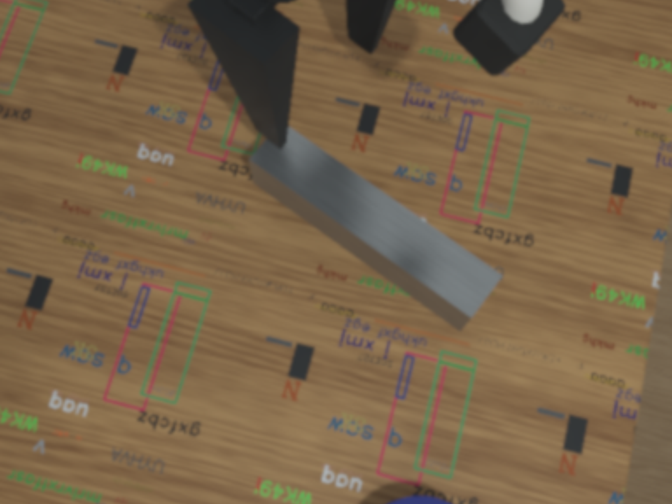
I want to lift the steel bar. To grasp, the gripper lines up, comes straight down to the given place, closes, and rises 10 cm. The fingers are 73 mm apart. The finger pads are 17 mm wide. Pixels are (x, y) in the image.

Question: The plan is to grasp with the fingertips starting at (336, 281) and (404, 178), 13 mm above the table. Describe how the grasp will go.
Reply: It's held firmly, and lifts cleanly.
